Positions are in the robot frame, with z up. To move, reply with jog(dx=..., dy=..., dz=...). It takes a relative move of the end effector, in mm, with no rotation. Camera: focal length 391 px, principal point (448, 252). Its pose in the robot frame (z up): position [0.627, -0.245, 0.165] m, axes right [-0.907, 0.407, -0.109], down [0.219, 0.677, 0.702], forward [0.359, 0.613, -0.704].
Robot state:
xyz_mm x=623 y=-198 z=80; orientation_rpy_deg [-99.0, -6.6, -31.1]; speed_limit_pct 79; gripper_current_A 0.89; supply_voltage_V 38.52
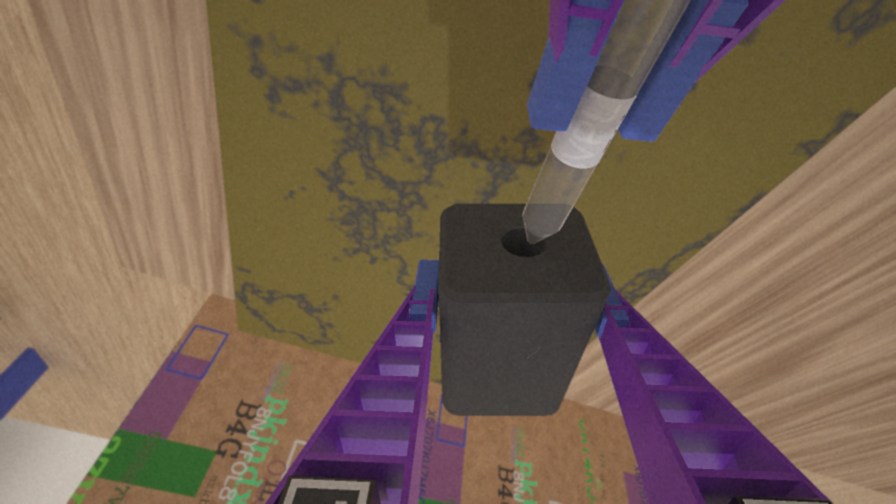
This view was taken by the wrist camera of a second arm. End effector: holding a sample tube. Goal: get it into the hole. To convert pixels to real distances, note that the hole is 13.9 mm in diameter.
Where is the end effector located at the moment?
x=623 y=-198 z=80

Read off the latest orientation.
[-99.0, -6.6, -31.1]
